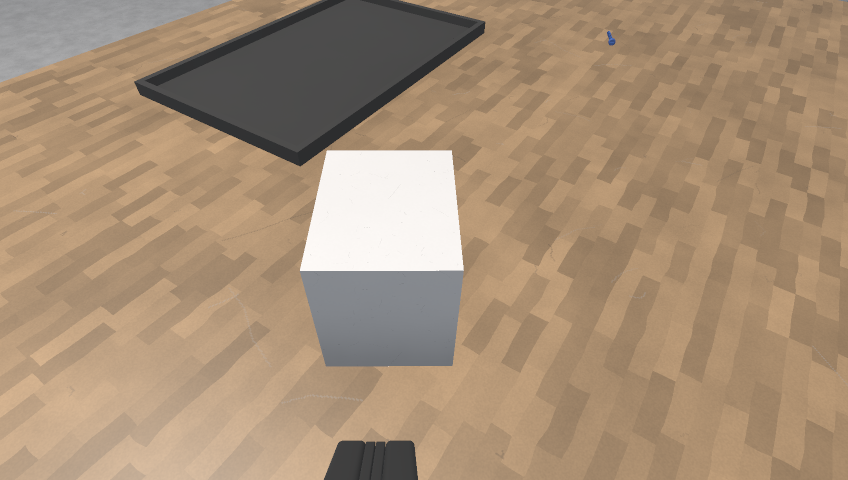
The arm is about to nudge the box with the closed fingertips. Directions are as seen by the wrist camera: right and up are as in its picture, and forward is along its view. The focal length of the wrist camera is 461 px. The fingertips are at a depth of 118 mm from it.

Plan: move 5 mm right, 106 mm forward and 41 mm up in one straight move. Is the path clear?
No.
